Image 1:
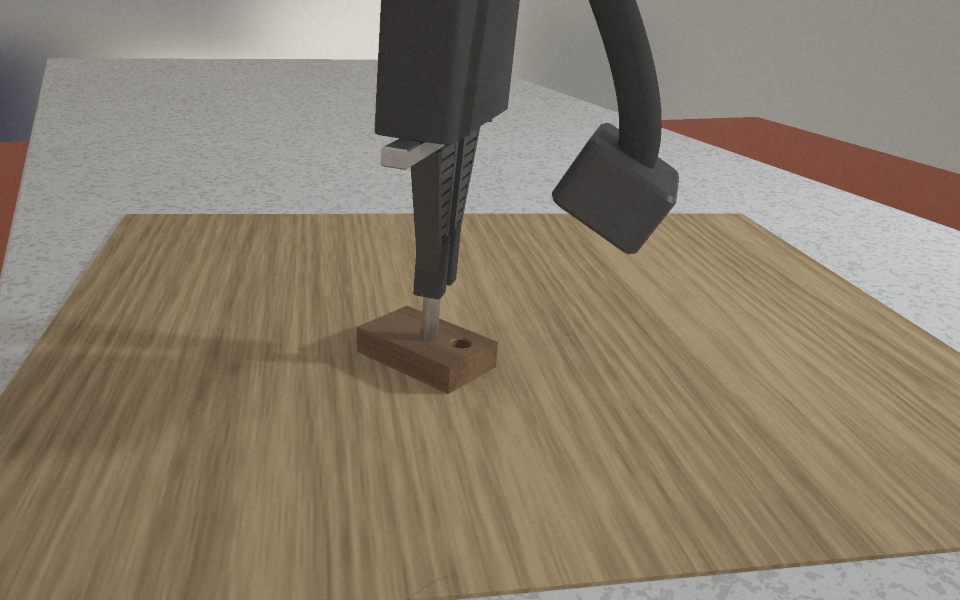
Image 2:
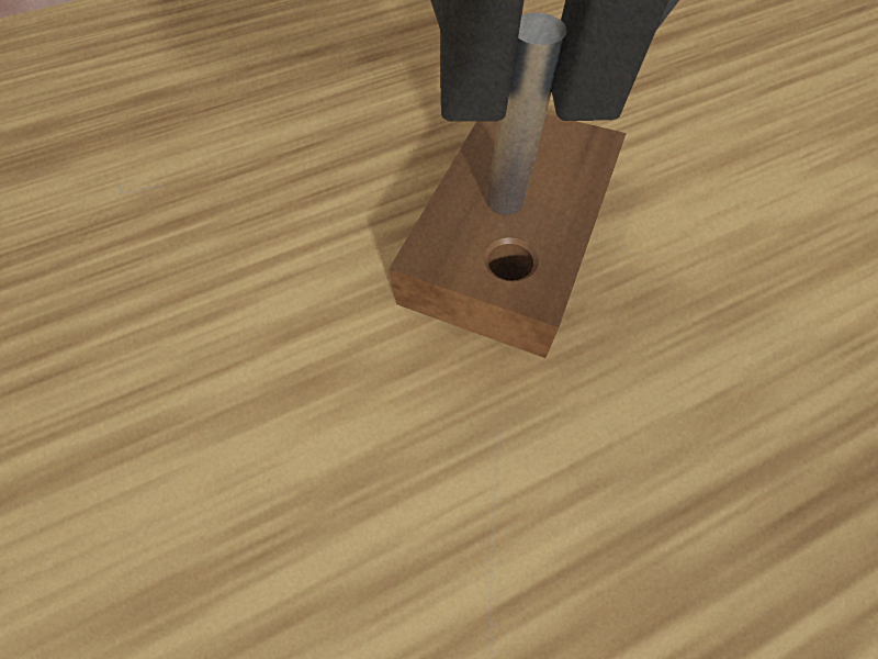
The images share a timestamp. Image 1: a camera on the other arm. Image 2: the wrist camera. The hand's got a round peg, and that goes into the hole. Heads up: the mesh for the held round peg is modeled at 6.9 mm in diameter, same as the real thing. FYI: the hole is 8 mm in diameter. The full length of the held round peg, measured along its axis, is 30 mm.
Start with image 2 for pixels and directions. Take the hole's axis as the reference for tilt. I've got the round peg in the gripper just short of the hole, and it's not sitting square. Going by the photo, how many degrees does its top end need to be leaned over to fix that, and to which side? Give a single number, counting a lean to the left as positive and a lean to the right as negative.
2°
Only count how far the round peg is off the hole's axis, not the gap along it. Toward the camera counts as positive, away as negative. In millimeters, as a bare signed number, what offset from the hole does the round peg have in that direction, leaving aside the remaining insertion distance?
-13.1
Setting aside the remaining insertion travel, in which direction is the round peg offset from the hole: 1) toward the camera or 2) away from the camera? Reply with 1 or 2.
2
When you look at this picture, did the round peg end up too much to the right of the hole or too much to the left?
left
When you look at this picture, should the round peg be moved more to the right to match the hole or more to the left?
right
